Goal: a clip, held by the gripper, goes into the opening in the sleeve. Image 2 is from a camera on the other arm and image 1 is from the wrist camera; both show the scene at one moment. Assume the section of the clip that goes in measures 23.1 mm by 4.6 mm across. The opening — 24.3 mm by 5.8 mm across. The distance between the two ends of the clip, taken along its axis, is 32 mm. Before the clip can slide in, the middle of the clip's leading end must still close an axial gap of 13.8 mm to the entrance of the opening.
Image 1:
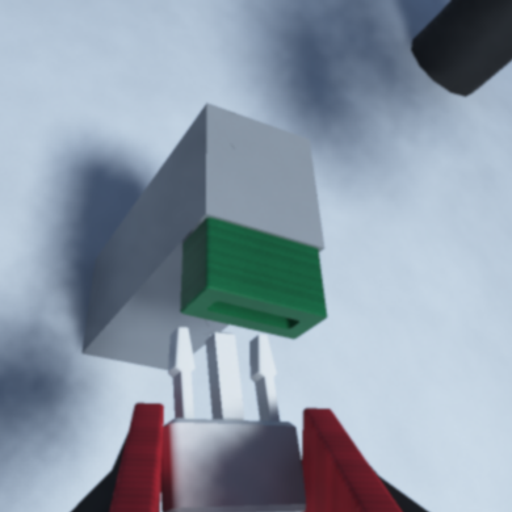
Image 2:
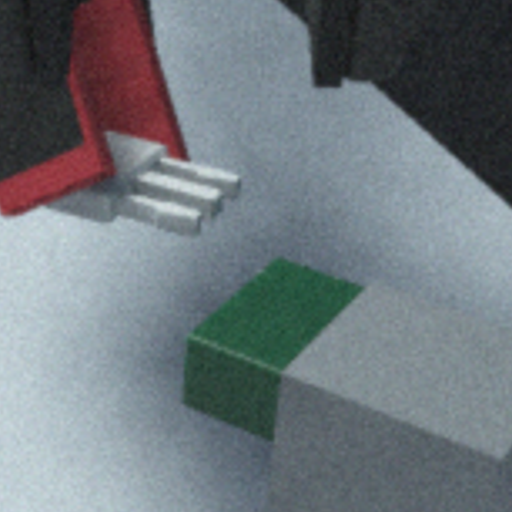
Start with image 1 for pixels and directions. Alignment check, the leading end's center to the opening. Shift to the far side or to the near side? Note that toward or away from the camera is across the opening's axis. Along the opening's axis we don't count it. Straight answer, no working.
Far side
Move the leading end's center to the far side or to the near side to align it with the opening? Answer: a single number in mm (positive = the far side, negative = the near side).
20
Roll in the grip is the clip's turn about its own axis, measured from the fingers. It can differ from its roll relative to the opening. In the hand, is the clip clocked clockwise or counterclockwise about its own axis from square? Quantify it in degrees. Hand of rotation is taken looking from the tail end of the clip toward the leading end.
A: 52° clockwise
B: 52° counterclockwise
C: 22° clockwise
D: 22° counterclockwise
C
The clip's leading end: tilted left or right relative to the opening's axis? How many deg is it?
5° left
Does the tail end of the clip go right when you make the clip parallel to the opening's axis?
No
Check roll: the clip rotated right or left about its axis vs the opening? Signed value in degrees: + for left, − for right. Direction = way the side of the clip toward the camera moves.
2
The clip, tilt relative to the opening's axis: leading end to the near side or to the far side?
Near side
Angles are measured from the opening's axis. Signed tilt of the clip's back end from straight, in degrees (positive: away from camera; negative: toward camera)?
+4°
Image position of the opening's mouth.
(254, 315)
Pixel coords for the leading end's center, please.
(219, 335)
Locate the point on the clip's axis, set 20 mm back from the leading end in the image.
(230, 439)
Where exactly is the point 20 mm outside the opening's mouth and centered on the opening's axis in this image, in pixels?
(258, 398)
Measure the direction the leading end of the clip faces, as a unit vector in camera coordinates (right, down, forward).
[-0.08, -0.78, 0.62]
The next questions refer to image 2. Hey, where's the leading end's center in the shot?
(218, 206)
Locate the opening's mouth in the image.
(231, 328)
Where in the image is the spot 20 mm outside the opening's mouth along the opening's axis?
(142, 293)
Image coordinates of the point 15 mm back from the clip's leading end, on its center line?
(150, 188)
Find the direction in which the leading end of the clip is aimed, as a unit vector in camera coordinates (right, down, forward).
[0.90, 0.28, -0.33]
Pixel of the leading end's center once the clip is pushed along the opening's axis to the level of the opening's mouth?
(280, 227)
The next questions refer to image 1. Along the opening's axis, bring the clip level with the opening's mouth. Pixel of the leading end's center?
(219, 276)
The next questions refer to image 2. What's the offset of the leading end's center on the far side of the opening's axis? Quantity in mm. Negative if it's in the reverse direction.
6
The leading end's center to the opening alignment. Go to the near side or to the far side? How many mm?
6 mm to the near side
